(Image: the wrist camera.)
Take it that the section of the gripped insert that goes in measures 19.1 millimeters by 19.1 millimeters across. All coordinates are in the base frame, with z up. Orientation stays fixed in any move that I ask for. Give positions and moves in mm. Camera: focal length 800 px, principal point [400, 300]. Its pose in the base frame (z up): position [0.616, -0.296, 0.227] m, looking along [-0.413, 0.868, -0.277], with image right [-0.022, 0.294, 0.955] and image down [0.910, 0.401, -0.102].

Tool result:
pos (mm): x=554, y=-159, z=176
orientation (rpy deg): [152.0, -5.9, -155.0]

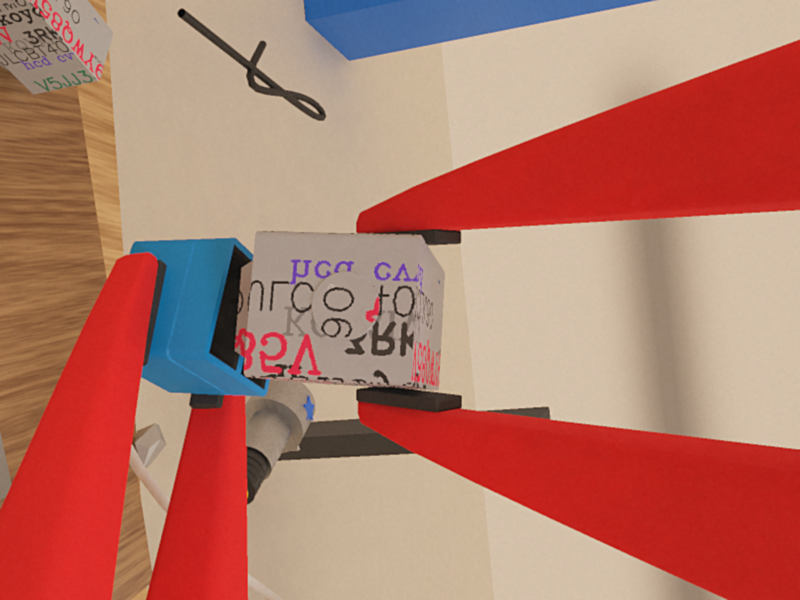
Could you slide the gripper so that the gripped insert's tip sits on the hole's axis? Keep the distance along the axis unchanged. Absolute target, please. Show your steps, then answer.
Now at x=554, y=-159, z=176
Move by x=0, y=3, z=0
x: 554 + 0 = 554
y: -159 + 3 = -156
z: 176 + 0 = 176
Final answer: x=554, y=-156, z=176
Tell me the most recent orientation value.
[152.0, -5.9, -155.0]
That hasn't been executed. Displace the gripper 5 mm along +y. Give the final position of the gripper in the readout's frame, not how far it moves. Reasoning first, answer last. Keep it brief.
Now at x=554, y=-159, z=176
Move by x=0, y=5, z=0
x: 554 + 0 = 554
y: -159 + 5 = -154
z: 176 + 0 = 176
Final answer: x=554, y=-154, z=176
